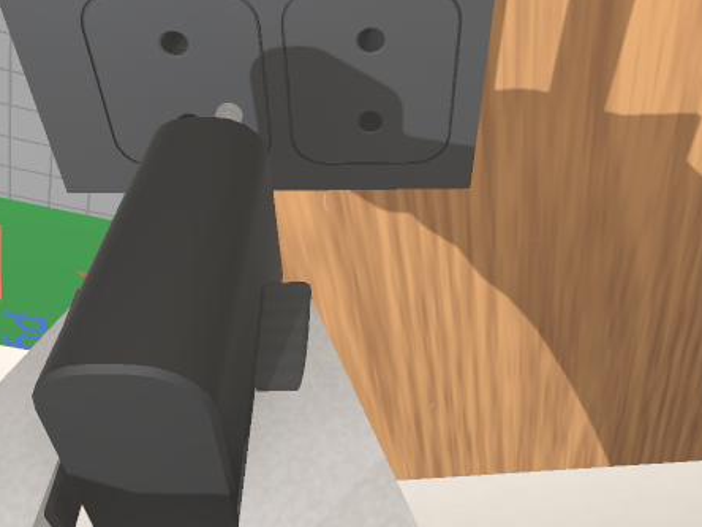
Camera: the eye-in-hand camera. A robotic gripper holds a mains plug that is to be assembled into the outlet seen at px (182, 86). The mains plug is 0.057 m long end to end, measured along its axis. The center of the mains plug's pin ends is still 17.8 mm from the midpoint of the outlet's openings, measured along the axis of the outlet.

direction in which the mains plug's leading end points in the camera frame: [0.03, -0.55, 0.83]
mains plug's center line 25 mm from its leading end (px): (209, 260)
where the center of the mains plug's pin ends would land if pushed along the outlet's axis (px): (248, 99)
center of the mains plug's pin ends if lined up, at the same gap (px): (162, 143)

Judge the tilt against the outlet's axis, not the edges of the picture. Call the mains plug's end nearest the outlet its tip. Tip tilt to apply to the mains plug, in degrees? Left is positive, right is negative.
+2°

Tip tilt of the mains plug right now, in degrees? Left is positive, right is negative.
-2°

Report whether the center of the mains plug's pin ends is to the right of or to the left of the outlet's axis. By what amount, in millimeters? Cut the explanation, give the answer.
13.1 mm right

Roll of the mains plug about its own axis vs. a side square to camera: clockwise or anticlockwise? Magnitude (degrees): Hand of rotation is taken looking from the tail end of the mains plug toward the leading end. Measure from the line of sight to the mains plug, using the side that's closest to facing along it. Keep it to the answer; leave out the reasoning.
19° anticlockwise
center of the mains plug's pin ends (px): (237, 156)
